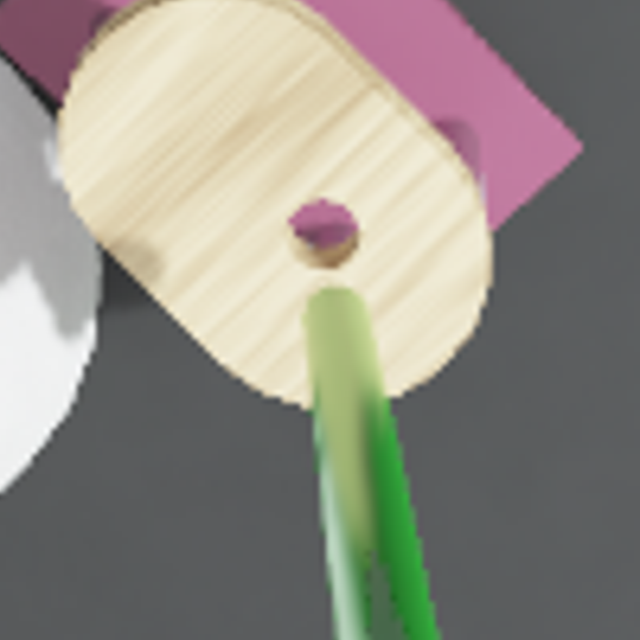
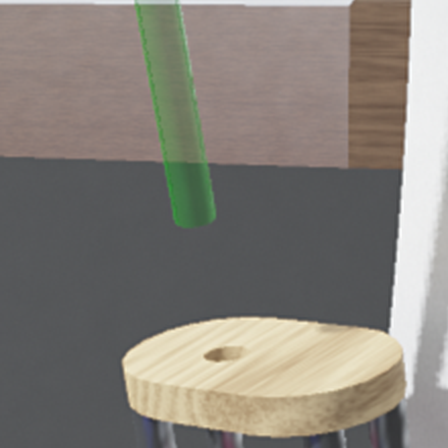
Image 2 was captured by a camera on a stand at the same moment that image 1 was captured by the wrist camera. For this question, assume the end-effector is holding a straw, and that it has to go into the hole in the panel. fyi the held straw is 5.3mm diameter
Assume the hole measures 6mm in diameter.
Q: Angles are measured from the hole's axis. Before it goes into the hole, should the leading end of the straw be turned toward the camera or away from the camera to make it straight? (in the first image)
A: toward
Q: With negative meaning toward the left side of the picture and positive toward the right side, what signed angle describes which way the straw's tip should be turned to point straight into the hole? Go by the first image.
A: +2°
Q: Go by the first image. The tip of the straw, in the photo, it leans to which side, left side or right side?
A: left
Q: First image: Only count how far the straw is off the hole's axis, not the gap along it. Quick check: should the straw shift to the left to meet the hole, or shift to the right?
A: It should shift to the left.
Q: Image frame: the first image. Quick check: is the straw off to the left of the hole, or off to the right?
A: It's off to the right.
